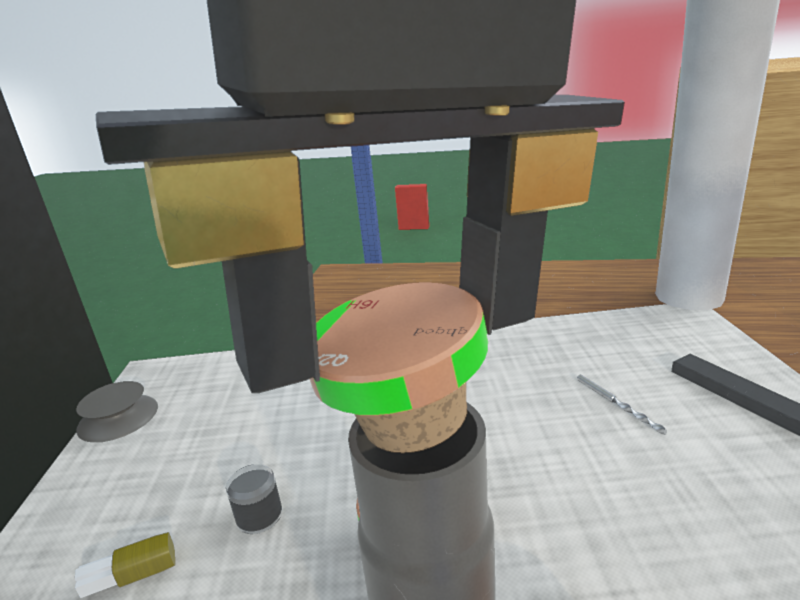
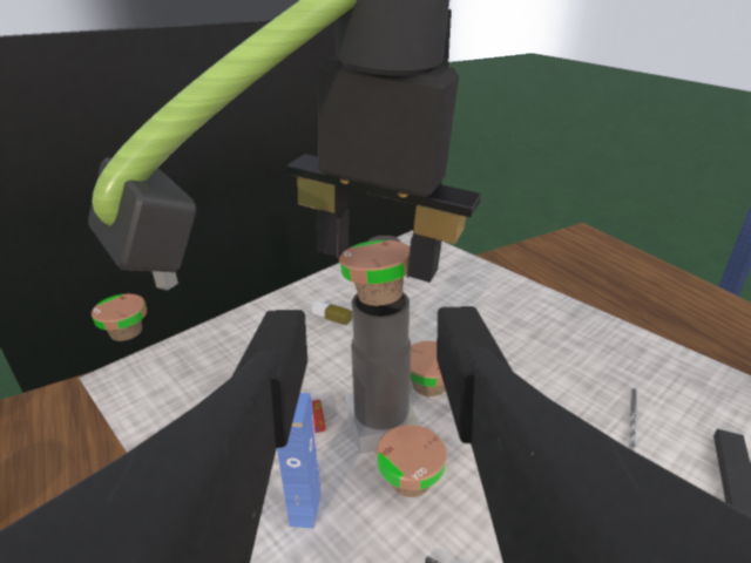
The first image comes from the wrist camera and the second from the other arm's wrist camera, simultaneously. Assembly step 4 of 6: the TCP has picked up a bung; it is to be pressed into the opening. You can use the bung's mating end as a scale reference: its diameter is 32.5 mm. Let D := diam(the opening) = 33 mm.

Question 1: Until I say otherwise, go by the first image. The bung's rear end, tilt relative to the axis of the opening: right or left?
Left
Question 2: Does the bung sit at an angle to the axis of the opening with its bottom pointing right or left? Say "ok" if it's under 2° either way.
Right
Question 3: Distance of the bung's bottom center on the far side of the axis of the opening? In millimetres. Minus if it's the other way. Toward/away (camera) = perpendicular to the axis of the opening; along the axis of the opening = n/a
0.1
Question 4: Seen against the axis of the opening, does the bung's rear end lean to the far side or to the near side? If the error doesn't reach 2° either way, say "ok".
ok
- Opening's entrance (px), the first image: (416, 430)
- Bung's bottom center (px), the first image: (415, 414)
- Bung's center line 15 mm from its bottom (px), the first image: (402, 369)
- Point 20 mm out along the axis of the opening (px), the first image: (410, 368)
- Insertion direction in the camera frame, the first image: [0.09, 0.90, 0.43]
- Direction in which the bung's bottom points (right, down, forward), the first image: [0.23, 0.88, 0.43]
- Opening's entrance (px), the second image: (380, 301)
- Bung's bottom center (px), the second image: (380, 294)
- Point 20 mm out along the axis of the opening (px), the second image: (380, 274)
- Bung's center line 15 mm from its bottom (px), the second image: (378, 273)
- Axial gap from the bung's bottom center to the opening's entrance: 5.2 mm
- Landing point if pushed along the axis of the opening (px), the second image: (380, 301)
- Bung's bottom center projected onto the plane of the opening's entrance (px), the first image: (416, 430)
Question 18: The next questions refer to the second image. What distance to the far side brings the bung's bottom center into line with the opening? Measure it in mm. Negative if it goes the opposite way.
-0.1
